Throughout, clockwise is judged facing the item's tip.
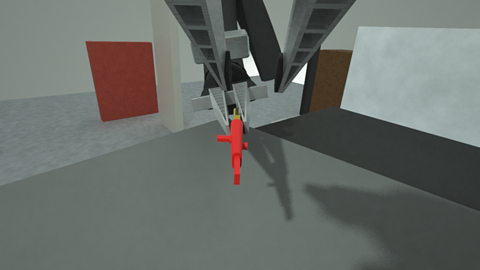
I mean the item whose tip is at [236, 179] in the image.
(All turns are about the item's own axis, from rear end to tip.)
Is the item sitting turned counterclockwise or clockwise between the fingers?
clockwise

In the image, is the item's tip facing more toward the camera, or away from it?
toward
